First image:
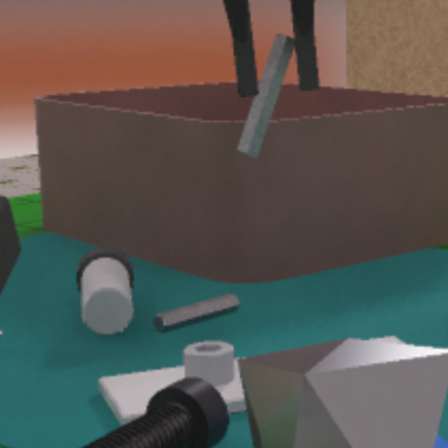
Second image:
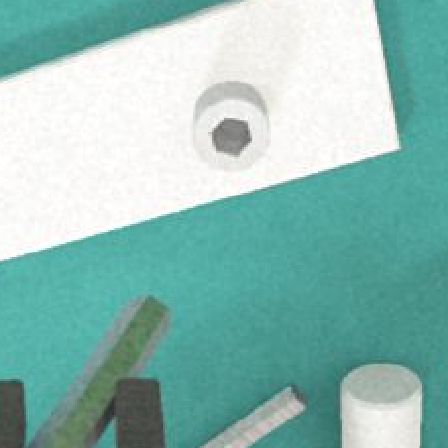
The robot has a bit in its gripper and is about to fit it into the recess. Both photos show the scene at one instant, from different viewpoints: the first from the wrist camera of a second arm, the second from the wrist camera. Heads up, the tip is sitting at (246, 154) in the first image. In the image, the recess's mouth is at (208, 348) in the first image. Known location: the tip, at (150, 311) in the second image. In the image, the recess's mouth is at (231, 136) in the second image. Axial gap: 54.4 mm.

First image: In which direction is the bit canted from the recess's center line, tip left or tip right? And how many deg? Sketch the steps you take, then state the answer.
Tip at (246, 154)
30 mm back along its center line: (281, 52)
If it were straight, that would be at (243, 45)
The difference has a component of 38.6 px right
At about 3.67 px/mm, that's 38.6 / 3.67 = 10.5 mm
Its rear end leans asin(10.5 / 30) = 20° that way, so its tip points left
Answer: left, 20°
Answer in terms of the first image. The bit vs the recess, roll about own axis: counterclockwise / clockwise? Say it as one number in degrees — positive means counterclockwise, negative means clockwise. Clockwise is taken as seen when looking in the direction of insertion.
-18
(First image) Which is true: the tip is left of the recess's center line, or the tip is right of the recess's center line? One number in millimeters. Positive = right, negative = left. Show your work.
Tip at (246, 154), recess at (208, 348)
Gap along the axis ≈ 54.4 mm
Pushed straight in, it lands at (252, 342)
Its miss has a component of 44.4 px right
Scale that way ≈ 3.56 px/mm
Offset = 44.4 / 3.56 = 12.5 mm
Answer: +12.5
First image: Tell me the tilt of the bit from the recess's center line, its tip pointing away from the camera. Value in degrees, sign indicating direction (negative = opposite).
-7
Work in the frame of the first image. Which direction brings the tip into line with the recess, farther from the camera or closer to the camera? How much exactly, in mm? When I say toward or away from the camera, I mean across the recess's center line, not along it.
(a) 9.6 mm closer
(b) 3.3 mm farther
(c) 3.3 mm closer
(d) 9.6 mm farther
c
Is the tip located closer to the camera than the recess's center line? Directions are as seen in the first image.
no
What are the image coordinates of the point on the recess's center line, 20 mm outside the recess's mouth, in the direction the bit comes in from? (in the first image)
(205, 279)
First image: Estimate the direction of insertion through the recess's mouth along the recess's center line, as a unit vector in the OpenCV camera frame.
[0.01, 0.98, 0.19]
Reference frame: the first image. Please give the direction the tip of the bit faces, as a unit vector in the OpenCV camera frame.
[-0.32, 0.95, 0.02]
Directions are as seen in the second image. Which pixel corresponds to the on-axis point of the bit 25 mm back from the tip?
(71, 431)
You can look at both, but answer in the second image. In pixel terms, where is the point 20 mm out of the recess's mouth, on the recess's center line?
(235, 183)
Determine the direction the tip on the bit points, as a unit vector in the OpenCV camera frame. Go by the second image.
[0.43, -0.64, 0.64]
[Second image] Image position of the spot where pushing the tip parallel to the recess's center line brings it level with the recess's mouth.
(160, 156)
